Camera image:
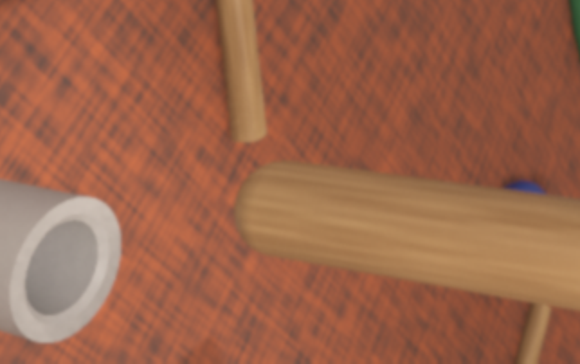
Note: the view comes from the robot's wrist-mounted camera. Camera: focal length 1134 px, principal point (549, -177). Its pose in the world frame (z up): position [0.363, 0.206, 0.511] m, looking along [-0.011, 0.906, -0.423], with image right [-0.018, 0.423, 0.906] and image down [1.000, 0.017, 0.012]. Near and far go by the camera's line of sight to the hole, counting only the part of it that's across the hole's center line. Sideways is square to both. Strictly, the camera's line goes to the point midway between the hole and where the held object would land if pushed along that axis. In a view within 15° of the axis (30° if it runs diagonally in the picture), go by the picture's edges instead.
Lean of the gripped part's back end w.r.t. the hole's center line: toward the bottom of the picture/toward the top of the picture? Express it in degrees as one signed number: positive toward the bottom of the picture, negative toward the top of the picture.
-2
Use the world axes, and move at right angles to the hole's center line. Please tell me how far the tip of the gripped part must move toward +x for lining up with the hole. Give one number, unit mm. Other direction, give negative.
7.2
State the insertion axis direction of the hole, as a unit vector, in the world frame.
[0.00, 0.00, -1.00]
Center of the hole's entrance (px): (68, 268)
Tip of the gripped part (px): (245, 202)
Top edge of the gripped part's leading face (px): (251, 181)
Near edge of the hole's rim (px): (34, 262)
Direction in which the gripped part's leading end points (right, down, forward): [-0.91, 0.02, 0.41]
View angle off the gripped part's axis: 52°
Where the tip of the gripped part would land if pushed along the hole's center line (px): (84, 171)
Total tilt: 2°
